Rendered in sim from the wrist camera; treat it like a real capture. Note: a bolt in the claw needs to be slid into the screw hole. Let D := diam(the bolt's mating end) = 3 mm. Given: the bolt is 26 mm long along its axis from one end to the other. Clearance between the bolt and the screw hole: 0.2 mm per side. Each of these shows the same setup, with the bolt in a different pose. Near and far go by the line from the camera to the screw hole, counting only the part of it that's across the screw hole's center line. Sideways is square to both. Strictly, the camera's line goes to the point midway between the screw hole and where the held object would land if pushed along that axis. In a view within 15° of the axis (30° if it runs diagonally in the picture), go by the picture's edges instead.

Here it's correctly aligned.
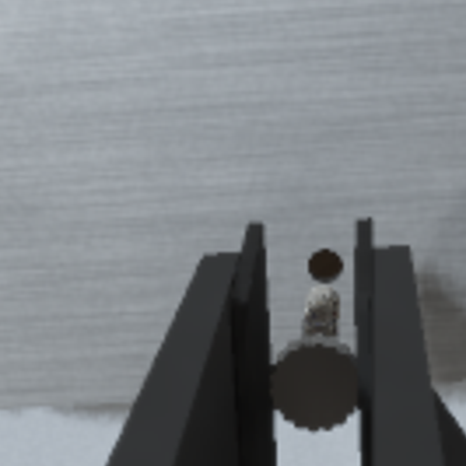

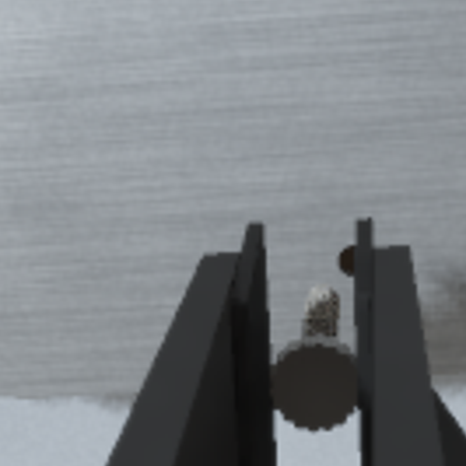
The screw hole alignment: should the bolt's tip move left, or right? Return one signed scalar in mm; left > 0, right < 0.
-2.7
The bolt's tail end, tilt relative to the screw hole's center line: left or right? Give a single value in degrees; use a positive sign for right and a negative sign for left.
0
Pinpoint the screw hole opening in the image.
(354,261)
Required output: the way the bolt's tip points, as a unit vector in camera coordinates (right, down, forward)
[0.05, -0.29, 0.95]
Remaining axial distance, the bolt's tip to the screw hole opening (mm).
Unclear when looking along the axis: roughly 7 to 28 mm. A side view would settle it.

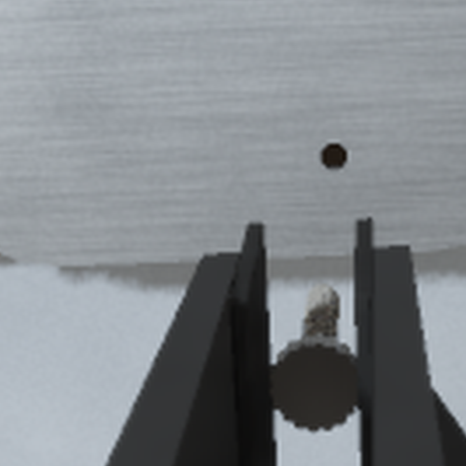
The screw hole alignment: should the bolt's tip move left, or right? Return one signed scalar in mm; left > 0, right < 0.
0.1
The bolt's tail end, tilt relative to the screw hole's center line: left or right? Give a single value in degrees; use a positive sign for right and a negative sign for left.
0
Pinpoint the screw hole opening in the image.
(333,156)
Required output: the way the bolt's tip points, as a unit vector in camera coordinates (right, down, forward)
[0.05, -0.29, 0.95]
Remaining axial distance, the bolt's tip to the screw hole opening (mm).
Unclear when looking along the axis: roughly 53 to 79 mm. A side view would settle it.

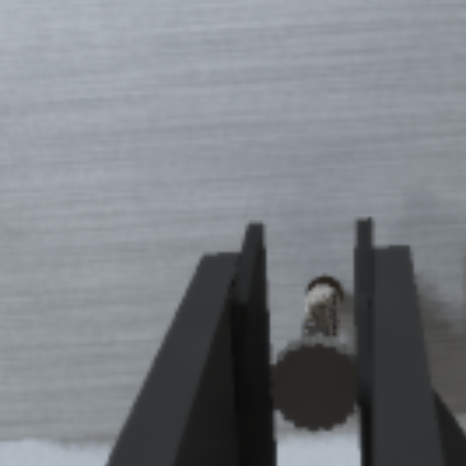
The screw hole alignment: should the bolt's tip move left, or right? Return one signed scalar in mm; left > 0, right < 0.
-0.1
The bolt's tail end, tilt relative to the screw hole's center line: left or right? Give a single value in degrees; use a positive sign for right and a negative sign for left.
0
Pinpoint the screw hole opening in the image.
(324,293)
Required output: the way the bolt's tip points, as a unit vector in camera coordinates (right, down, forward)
[0.05, -0.29, 0.96]
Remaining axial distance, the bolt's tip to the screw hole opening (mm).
Unclear when looking along the axis: roughly 0 to 10 mm. A side view would settle it.

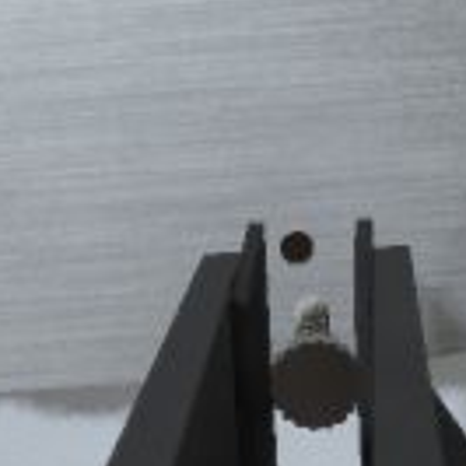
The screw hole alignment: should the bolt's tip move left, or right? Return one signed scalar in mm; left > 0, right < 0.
1.1
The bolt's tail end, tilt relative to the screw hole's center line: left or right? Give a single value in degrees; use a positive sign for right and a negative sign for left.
0
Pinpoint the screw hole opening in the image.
(297,248)
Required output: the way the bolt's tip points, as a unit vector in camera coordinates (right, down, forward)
[0.01, -0.25, 0.97]
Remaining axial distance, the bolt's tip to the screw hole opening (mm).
Unclear when looking along the axis: roughly 4 to 25 mm. A side view would settle it.

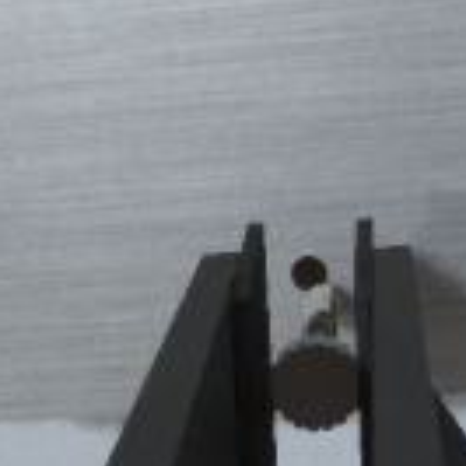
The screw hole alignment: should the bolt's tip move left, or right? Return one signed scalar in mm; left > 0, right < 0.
2.0
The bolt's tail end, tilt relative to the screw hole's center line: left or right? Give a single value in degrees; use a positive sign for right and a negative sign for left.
5
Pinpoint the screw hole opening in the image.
(309,274)
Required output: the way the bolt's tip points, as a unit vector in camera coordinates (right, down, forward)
[0.05, -0.29, 0.95]
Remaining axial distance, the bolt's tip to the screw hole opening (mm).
1.6 mm

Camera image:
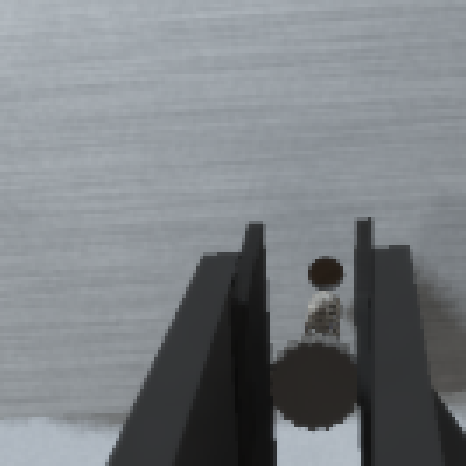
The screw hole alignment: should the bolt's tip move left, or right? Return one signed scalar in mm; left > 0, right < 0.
0.1
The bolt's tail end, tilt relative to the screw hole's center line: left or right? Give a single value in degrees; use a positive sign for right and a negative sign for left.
0
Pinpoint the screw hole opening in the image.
(326,274)
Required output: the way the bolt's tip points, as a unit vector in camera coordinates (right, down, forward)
[0.06, -0.27, 0.96]
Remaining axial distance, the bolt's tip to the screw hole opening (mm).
Unclear when looking along the axis: roughly 0 to 15 mm. A side view would settle it.

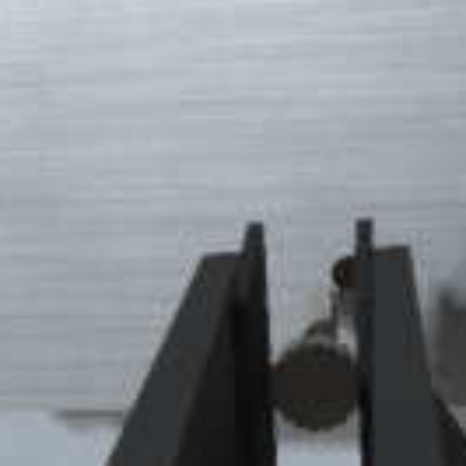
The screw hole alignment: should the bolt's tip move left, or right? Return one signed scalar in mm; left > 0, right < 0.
-1.8
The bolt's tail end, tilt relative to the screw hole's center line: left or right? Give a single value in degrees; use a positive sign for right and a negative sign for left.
11
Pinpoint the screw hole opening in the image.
(349,274)
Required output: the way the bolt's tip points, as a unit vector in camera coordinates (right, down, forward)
[0.05, -0.29, 0.95]
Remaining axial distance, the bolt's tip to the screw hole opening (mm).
2.7 mm
